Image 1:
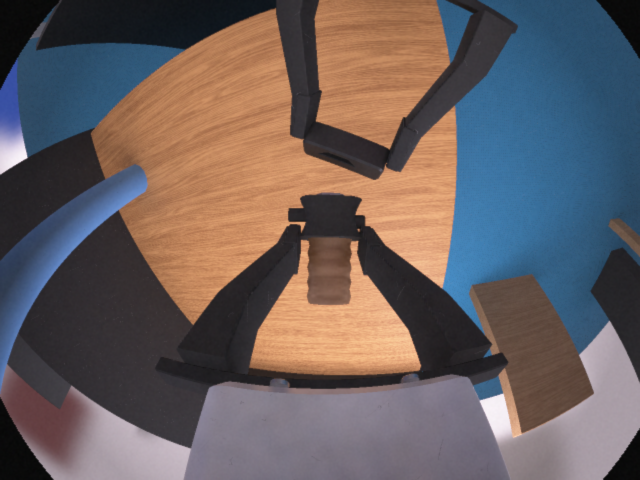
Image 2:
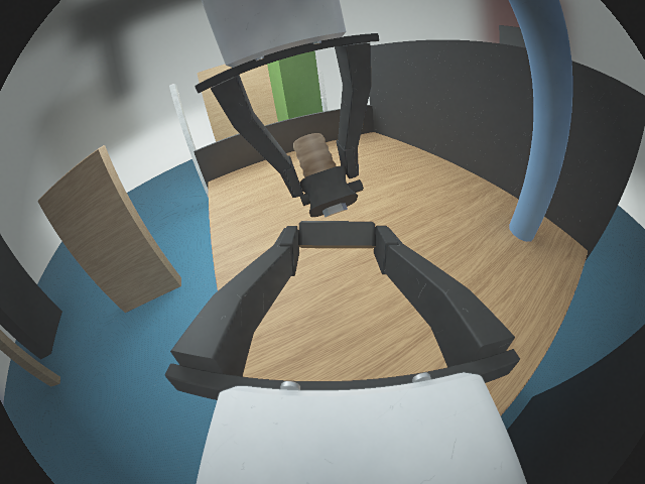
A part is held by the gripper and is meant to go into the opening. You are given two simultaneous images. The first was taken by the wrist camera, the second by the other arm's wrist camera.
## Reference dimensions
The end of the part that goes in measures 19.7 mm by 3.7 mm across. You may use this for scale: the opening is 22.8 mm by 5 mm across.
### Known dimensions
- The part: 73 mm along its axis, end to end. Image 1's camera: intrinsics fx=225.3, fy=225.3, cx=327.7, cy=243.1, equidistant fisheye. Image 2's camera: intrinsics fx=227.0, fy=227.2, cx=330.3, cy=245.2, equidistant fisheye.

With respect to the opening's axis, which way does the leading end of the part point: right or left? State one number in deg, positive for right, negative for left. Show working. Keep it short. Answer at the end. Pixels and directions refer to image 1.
Leading end at (330, 193)
50 mm back along its center line: (329, 267)
If it were straight, that would be at (302, 262)
The difference has a component of 26.8 px right
At about 1.54 px/mm, that's 26.8 / 1.54 = 17.4 mm
Its rear end leans asin(17.4 / 50) = 20° that way, so its leading end points left
Answer: -20

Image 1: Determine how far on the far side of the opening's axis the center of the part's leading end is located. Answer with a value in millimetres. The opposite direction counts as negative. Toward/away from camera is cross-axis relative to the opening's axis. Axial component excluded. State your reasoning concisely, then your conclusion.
Image 1: leading end at (330, 193), opening at (337, 158)
Image 2: leading end at (336, 213), opening at (340, 222)
Let g be the gap along the axis, d the offset away from image 1's camera, and s the offset to the right in image 1
s ≈ 4.9 mm
In image 1 it looks 23.7 mm out along the axis: 0.89 g + 0.45 d - 0.01 s = 23.7
In image 2 it looks 7.8 mm out along the axis: 0.98 g - 0.22 d - 0.01 s = 7.8
Solving: g = 13.8 mm, d = 25.6 mm
Answer: 25.6

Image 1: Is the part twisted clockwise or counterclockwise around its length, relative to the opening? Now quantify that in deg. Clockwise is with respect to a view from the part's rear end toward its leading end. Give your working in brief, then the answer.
Across its leading end, its midline runs from (317, 193) to (343, 193)
Matched to the opening, that would run from (317, 193) to (343, 193)
So it's rolled about 0°
Answer: 0°
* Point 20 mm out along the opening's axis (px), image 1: (324, 187)
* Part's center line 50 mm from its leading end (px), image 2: (315, 160)
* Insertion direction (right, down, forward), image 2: [-0.01, 0.99, -0.12]
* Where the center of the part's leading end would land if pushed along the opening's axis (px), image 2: (336, 230)
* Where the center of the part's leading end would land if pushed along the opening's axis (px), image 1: (337, 176)

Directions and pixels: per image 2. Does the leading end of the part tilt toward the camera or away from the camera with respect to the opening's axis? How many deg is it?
Away, 1°

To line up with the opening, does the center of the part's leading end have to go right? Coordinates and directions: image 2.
Yes
